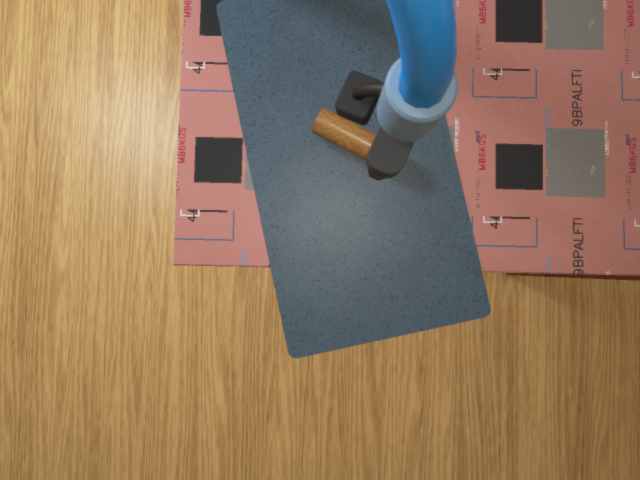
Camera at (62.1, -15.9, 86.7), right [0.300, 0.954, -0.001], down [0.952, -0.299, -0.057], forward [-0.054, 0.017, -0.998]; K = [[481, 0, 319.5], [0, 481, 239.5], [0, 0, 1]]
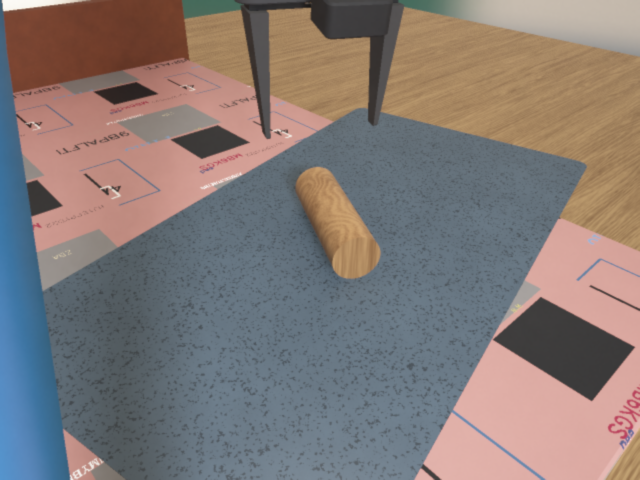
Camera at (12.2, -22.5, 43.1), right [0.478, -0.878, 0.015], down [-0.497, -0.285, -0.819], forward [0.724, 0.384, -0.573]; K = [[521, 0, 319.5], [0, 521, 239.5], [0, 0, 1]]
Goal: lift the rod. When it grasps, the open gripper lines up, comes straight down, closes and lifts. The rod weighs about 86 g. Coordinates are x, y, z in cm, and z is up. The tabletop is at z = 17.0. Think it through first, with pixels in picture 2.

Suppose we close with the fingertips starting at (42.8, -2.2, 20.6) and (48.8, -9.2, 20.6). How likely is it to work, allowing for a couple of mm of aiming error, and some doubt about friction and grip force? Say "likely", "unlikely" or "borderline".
Open fingertips: (276, 208) and (384, 198)
Their height above the table: 3.6 cm
Way in: clear.
The fingers overlap it by 0.3 cm from their tips.
They meet a corner or a slope.
That's too steep for friction to hold.
Answer: unlikely
